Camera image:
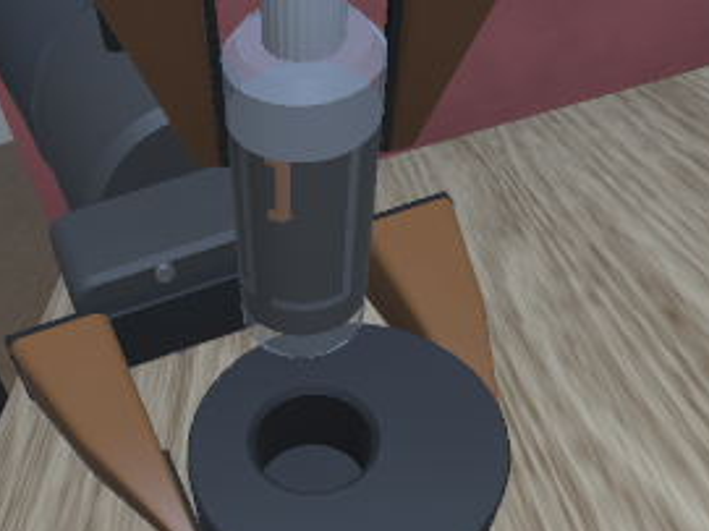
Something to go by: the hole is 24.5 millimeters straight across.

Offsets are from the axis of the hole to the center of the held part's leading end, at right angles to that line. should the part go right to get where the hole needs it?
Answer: yes
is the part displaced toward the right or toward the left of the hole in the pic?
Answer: toward the left
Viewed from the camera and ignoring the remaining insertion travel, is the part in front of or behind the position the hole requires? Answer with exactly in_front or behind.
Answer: behind
